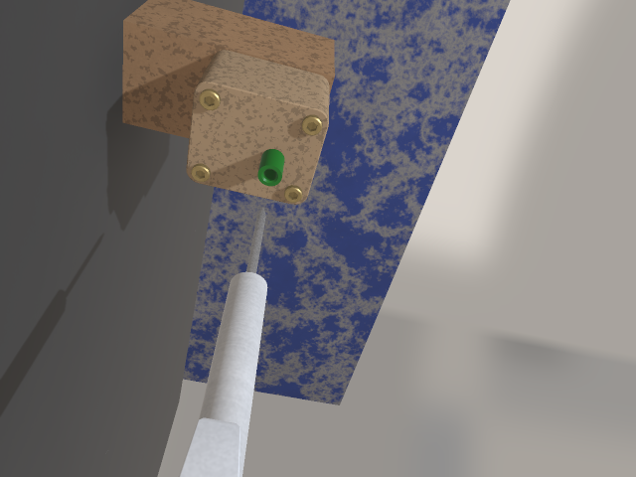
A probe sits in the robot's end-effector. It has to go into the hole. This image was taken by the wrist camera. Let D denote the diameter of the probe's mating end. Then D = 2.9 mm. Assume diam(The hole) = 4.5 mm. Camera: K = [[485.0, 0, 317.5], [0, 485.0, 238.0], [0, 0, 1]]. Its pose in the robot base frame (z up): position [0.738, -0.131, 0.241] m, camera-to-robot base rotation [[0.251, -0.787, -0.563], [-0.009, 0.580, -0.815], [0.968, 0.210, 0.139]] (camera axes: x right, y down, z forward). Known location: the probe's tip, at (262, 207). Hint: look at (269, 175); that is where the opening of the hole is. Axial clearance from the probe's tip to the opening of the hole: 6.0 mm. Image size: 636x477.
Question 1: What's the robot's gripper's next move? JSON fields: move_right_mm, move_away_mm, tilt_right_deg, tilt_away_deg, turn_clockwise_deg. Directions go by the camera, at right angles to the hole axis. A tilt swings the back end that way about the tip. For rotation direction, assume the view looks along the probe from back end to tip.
{"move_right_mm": 0.3, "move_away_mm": -9.1, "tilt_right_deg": 0, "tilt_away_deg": 3, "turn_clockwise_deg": 0}
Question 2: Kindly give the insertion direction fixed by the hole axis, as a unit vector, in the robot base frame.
[0.06, -1.00, 0.00]
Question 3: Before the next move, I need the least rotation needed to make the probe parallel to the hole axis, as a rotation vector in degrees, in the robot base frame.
[0, 0, 3]
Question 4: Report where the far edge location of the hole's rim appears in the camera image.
(268, 181)
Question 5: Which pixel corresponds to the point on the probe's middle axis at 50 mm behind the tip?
(243, 314)
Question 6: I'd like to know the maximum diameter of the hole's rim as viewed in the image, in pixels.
13 px
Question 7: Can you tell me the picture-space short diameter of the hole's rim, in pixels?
11 px
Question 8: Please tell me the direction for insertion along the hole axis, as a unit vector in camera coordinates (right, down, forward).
[0.02, -0.63, 0.78]
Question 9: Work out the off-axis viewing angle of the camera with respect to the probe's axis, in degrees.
33°
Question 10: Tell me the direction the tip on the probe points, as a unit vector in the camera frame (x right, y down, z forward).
[0.01, -0.59, 0.81]
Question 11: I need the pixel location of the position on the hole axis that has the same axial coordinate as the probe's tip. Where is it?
(268, 185)
